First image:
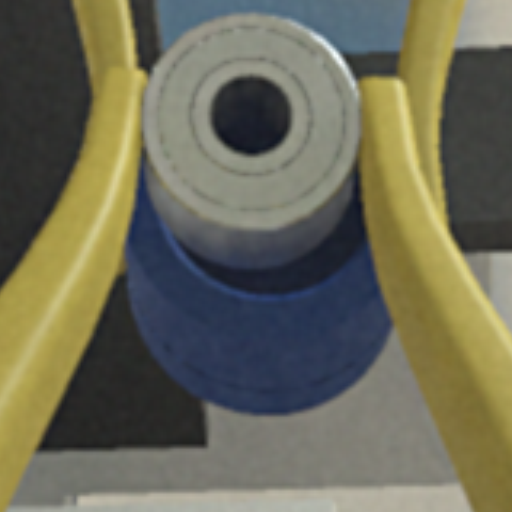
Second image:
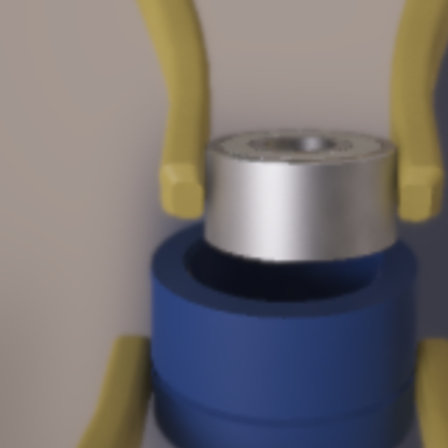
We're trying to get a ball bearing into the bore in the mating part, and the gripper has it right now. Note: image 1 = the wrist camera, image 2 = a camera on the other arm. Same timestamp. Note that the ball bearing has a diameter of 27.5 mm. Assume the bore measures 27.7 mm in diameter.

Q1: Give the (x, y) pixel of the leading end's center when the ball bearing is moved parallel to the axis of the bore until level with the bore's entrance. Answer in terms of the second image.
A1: [300, 262]
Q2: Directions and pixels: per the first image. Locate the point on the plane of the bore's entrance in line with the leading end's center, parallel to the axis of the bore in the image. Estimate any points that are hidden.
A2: [248, 174]
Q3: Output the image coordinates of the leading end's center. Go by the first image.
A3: [249, 157]
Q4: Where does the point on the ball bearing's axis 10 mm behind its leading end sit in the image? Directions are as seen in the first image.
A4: [250, 125]
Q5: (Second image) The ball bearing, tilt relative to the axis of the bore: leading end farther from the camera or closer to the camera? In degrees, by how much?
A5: 7 degrees closer
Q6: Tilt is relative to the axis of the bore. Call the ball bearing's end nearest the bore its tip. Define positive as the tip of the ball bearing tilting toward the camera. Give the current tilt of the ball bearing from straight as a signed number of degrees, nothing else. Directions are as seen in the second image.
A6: 7
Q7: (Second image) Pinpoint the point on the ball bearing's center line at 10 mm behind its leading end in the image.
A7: [300, 165]
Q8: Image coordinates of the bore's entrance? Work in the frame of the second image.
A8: [284, 258]
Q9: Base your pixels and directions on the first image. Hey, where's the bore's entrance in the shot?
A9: [266, 185]
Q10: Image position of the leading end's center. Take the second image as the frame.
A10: [300, 234]
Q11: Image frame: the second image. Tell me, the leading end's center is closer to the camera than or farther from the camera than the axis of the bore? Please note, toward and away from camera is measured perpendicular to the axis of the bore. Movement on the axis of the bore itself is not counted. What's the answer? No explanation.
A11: closer
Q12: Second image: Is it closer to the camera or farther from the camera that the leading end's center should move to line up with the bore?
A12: farther
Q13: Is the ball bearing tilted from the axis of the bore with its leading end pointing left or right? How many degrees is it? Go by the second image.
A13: 1 degree right
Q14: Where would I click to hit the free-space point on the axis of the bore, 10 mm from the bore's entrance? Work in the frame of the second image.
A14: [284, 192]
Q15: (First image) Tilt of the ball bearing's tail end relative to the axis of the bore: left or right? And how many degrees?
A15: 1 degree right
